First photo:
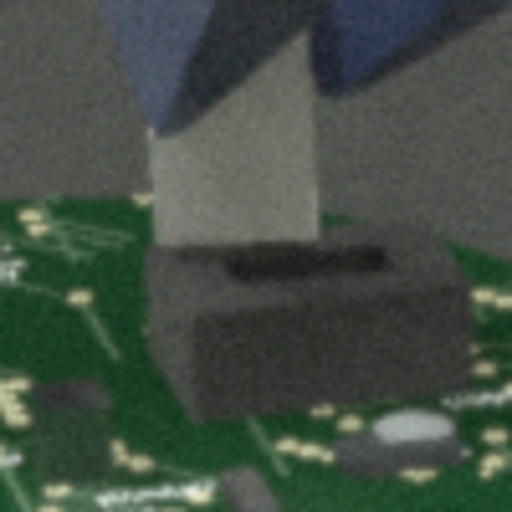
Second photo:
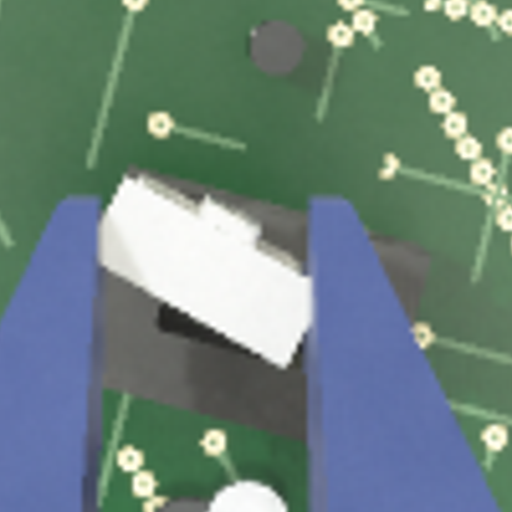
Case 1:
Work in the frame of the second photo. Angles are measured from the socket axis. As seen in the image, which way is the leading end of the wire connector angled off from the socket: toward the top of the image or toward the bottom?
bottom
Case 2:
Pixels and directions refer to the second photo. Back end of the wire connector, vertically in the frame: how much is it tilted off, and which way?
2°, up
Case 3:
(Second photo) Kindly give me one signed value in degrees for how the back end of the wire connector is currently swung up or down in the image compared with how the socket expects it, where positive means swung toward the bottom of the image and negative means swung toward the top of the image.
-2°
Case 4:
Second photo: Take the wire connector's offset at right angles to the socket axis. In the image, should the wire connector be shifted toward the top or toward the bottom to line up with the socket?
Toward the bottom
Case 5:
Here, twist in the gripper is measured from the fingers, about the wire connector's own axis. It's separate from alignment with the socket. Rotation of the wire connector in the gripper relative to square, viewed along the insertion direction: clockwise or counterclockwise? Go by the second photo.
Clockwise
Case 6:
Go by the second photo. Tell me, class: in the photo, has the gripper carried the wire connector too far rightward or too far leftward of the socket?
It has carried it too far leftward.
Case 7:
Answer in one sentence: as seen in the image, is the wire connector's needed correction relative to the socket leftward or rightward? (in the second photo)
Its needed correction is rightward.
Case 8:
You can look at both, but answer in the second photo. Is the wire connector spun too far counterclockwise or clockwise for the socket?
Clockwise
